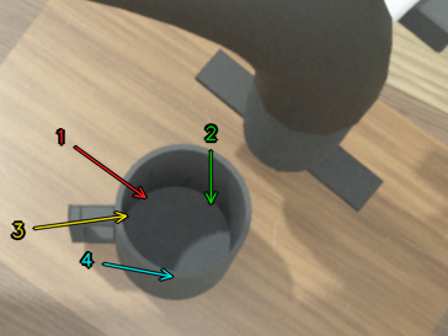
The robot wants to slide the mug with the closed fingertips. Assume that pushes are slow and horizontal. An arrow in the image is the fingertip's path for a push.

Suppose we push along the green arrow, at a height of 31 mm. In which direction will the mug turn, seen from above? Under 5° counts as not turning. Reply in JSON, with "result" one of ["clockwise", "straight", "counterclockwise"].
{"result": "clockwise"}
